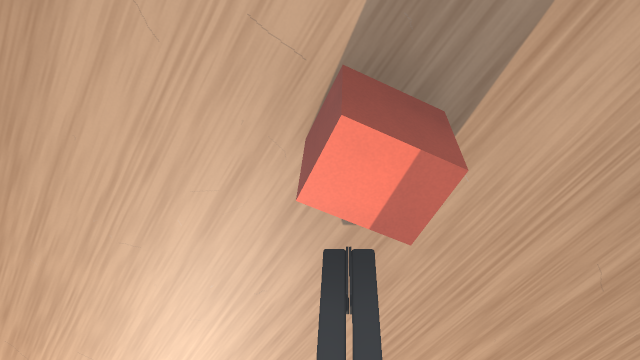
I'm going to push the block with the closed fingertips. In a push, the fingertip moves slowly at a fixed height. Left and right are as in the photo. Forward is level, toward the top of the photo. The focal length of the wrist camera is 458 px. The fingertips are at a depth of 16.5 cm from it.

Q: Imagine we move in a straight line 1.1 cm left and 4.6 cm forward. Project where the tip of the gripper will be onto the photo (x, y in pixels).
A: (318, 145)

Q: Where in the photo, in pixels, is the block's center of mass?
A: (375, 152)

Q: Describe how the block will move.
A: It slides, and turns clockwise by about 30° (seen from above).
